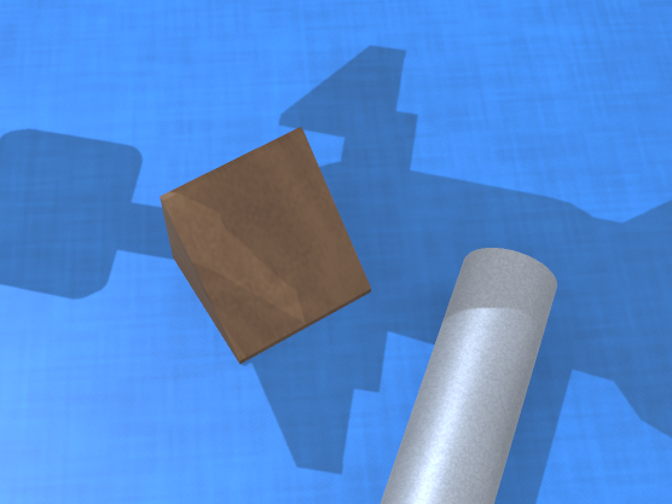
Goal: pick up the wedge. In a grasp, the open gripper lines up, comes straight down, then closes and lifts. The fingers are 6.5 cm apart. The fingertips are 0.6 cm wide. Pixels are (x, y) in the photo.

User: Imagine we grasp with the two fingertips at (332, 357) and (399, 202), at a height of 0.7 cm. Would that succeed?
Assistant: No
